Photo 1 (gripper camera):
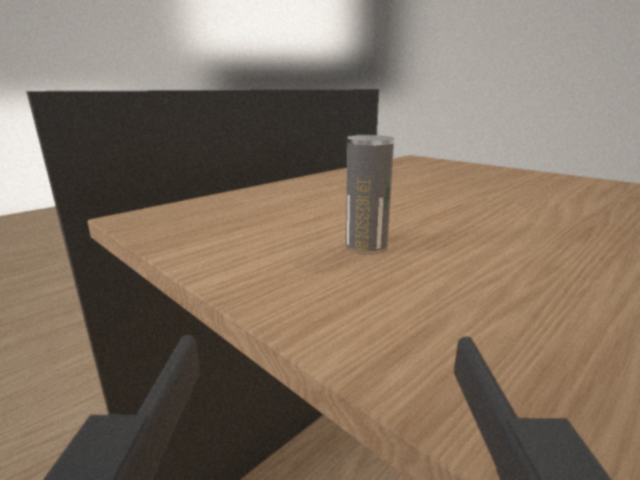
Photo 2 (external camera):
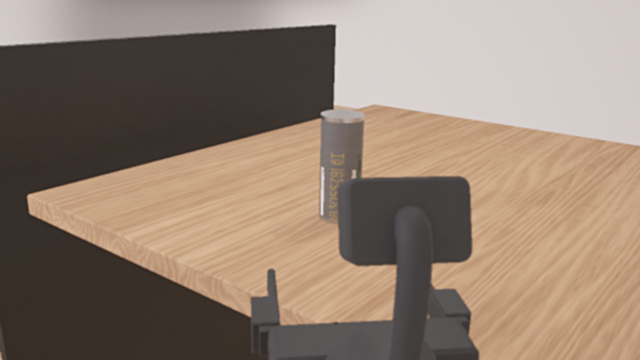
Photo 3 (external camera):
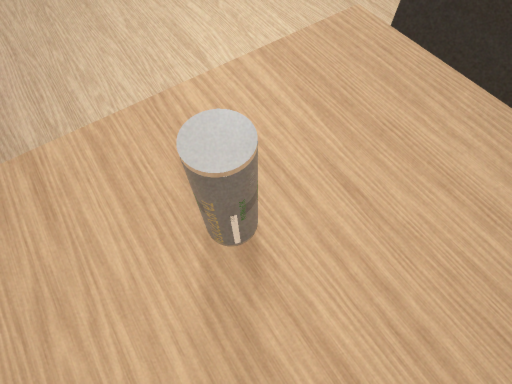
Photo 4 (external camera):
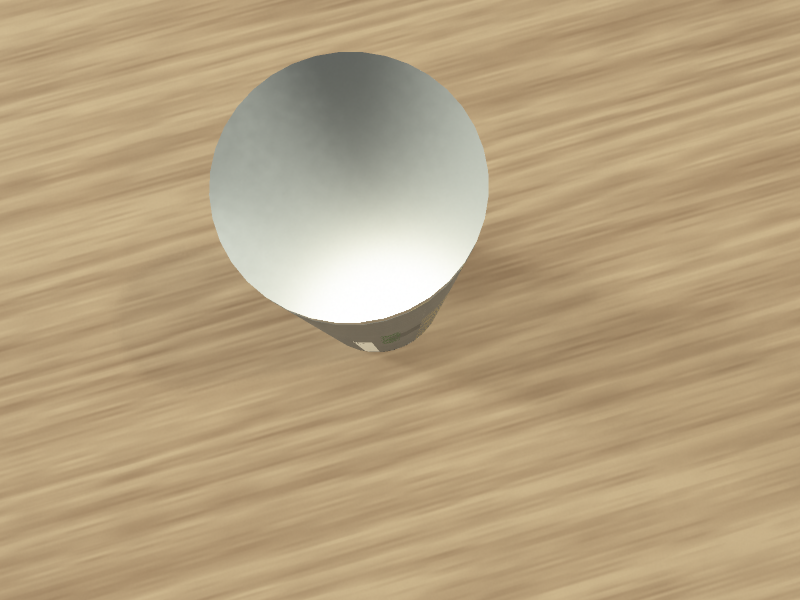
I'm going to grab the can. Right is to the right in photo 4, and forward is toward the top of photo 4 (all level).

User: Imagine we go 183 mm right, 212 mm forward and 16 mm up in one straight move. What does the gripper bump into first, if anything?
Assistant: Nothing
